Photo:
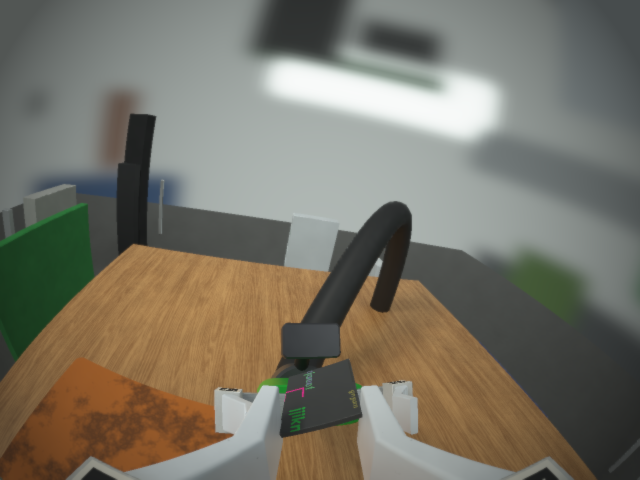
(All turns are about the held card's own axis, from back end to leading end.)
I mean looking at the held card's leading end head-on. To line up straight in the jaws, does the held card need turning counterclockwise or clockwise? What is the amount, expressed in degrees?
20° counterclockwise
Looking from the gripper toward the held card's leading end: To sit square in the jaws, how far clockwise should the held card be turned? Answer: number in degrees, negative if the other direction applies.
20
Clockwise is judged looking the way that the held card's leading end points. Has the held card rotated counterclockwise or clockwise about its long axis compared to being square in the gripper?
Counterclockwise
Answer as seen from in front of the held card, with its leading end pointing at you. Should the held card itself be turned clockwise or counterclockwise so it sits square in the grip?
Counterclockwise
